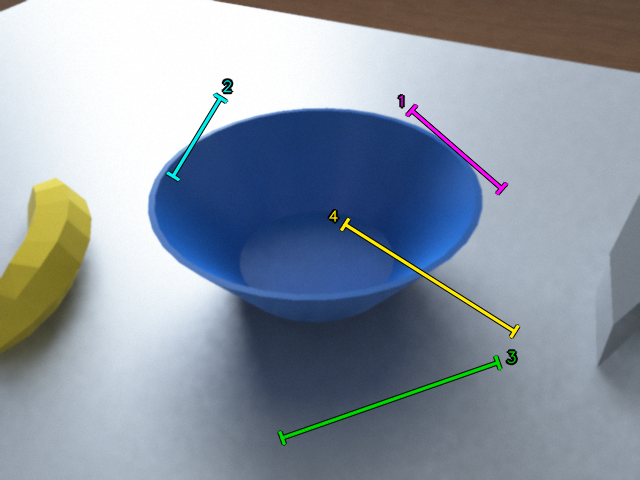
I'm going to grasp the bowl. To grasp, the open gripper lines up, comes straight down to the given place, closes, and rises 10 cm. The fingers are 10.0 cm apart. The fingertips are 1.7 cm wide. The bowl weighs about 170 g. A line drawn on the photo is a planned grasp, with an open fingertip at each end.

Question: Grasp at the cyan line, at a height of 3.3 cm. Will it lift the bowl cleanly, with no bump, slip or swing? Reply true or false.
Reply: false
